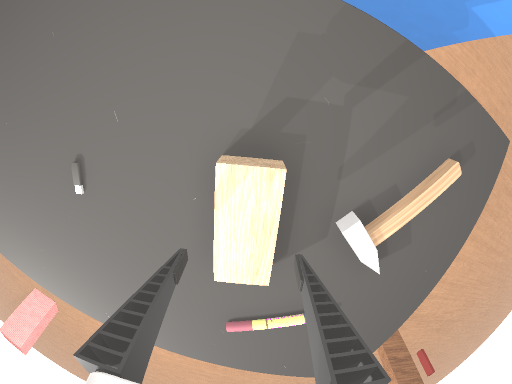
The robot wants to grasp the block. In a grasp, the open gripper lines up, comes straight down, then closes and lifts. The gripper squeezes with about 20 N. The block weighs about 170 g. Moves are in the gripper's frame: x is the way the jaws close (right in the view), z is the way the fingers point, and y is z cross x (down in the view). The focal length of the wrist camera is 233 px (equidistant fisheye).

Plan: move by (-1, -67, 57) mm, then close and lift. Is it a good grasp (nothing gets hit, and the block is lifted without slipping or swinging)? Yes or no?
Yes

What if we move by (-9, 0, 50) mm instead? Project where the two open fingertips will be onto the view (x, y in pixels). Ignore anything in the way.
(192, 225) and (278, 230)

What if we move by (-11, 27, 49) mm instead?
(192, 247) and (274, 252)
